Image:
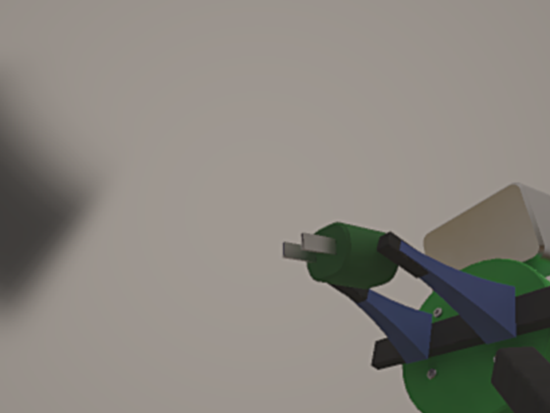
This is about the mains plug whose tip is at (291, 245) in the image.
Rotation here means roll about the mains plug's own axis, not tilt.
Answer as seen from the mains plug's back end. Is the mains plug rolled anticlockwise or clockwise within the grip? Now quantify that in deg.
7° anticlockwise
